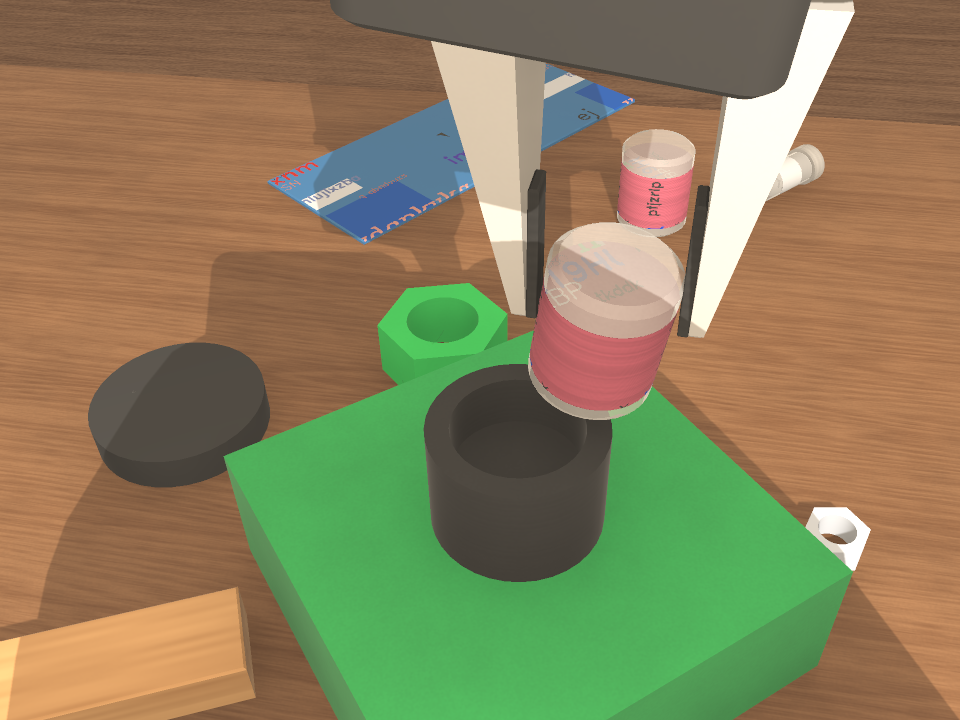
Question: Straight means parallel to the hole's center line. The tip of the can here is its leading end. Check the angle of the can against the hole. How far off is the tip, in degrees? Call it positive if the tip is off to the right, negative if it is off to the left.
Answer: -7°
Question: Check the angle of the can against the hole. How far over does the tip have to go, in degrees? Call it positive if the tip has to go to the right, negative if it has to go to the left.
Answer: +7°
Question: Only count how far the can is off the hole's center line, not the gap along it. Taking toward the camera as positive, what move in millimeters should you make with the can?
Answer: 10.2 mm
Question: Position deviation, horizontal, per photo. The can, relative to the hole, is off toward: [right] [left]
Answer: Right
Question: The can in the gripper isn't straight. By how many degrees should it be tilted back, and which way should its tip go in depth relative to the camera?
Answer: 7°, tip toward the camera
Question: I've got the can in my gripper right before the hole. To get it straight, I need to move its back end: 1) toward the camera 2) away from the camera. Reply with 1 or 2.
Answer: 2
